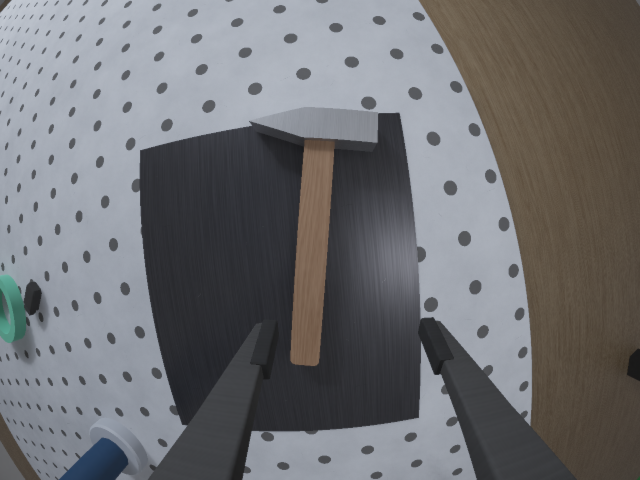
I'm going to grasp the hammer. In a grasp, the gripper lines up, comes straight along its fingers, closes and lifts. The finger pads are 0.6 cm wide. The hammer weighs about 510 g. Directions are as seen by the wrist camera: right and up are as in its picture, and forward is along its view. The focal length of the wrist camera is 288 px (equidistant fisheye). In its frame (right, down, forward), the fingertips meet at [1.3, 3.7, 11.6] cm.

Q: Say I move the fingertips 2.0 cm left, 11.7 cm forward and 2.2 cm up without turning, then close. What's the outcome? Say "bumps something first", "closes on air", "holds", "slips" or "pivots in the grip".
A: pivots in the grip

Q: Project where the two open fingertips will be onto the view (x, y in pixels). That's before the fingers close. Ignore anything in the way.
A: [273, 258] and [347, 258]

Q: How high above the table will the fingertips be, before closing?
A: 1.2 cm
